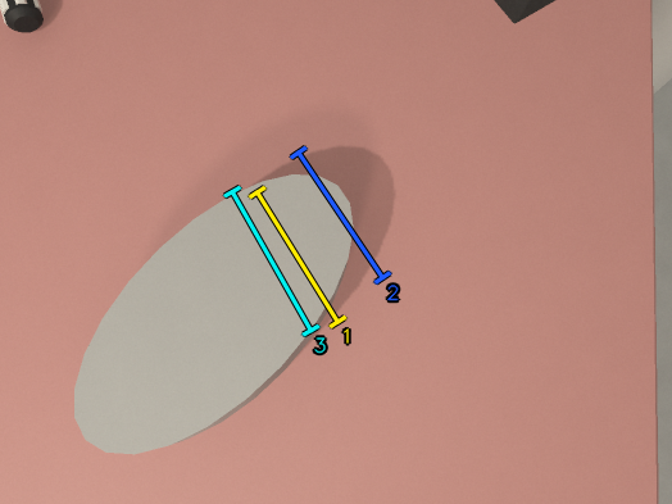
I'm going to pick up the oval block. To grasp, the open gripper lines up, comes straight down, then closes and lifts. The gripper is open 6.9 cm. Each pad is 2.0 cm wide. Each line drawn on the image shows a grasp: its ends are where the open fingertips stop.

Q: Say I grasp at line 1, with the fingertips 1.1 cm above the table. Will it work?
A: Yes.
